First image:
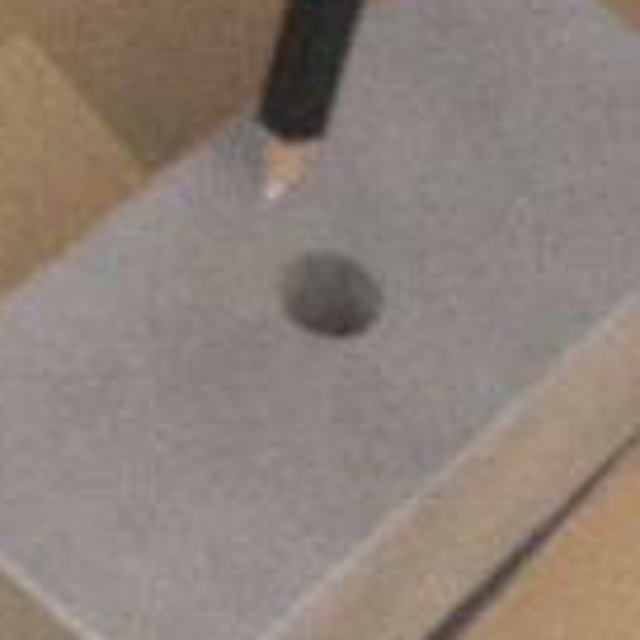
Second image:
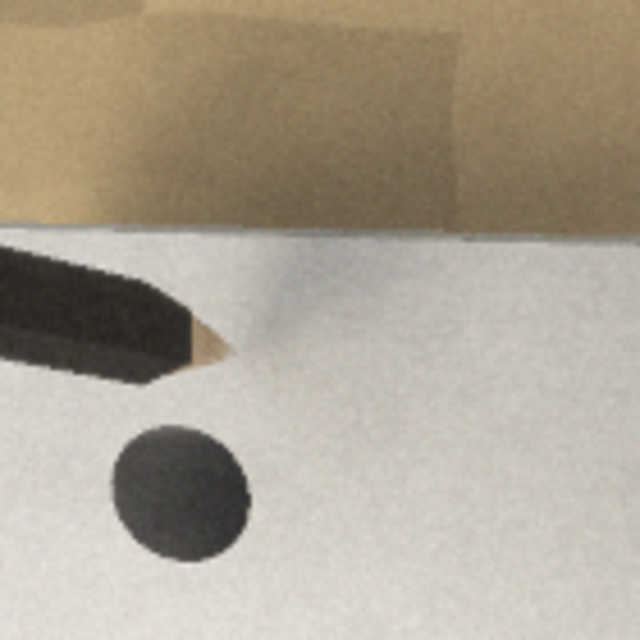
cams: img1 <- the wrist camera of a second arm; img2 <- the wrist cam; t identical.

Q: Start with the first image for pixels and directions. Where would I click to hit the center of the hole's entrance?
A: (329, 294)
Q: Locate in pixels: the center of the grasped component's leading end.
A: (269, 198)
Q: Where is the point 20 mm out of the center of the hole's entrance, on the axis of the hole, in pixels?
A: (371, 167)
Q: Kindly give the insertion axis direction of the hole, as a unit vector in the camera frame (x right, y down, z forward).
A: [-0.13, 0.68, 0.72]
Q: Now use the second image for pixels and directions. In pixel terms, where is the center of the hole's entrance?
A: (178, 492)
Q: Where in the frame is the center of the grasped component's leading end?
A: (233, 353)
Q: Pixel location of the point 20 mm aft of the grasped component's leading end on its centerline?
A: (99, 323)
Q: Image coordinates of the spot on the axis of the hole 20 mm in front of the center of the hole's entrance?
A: (53, 475)
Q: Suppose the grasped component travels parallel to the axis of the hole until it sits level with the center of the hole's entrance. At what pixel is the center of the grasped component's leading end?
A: (239, 354)
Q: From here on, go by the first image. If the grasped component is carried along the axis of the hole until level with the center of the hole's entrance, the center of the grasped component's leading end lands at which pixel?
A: (267, 204)
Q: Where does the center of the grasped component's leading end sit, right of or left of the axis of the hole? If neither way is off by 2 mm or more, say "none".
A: Left
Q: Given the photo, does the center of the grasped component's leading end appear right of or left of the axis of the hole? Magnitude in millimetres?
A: Left, 8.8 mm
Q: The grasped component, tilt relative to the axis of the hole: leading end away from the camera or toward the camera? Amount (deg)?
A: Away, 2 deg
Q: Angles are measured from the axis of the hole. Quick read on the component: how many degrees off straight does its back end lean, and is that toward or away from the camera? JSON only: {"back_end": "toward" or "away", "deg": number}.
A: {"back_end": "toward", "deg": 2}
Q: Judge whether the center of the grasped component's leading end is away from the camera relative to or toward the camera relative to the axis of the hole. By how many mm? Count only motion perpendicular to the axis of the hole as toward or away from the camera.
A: Away, 9.1 mm
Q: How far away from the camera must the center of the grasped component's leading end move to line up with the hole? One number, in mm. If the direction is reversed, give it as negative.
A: -9.1
